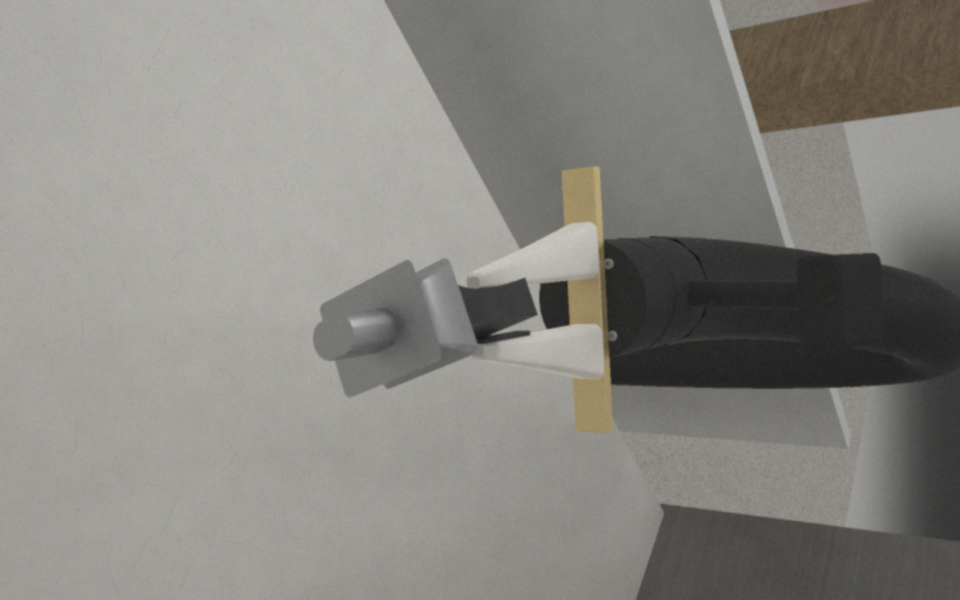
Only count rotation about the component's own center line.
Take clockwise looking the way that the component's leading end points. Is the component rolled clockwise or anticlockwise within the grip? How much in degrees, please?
Clockwise, 19 degrees
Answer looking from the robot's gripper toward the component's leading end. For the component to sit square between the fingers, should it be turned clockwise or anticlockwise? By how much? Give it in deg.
Anticlockwise, 19 degrees
